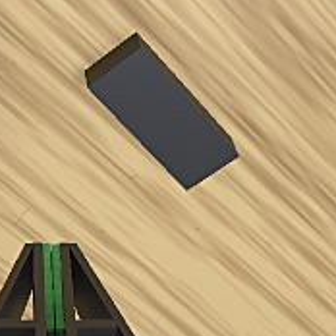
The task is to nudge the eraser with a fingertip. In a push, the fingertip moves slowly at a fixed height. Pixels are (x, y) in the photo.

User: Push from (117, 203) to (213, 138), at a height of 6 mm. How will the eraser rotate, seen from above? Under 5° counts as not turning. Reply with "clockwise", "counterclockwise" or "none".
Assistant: counterclockwise
